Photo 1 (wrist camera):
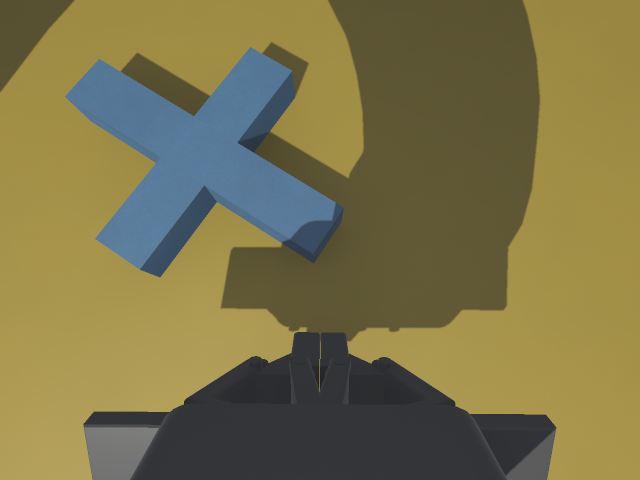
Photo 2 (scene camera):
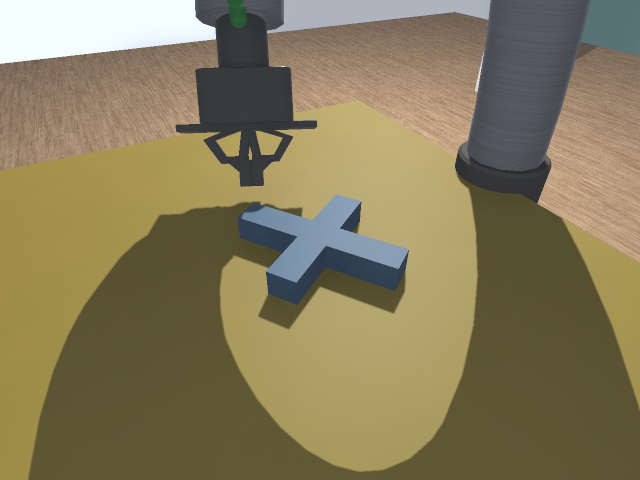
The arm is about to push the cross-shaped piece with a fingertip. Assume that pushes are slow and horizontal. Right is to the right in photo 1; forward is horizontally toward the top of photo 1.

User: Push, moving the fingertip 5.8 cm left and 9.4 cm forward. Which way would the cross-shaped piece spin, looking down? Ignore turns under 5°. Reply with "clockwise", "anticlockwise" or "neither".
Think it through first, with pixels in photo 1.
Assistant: The push goes from (320, 350) to (192, 135).
In photo 1, it goes mostly up.
The center of mass is at (205, 160). Projected to the push's height, it's at (203, 156).
The push's line passes through the center of mass.
Pushing up, through the center of mass, slides it with almost no turn.
Answer: neither
